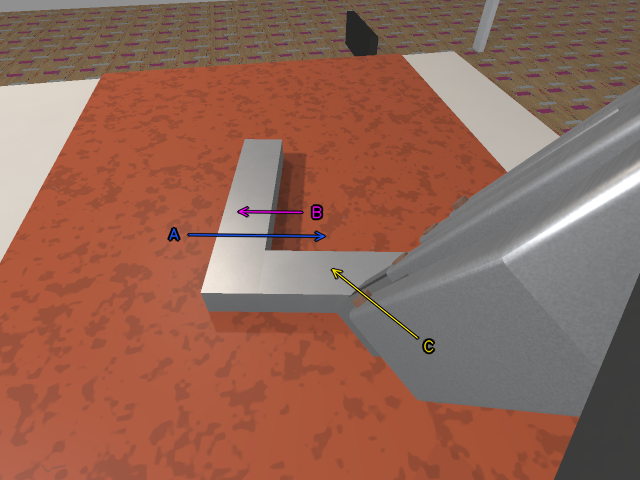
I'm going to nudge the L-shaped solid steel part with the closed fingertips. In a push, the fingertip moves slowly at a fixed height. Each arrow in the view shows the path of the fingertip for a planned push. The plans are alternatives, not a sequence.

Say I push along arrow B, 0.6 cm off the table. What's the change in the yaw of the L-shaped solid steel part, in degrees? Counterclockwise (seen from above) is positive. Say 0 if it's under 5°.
18

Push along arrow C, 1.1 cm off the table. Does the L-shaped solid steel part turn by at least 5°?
Yes.
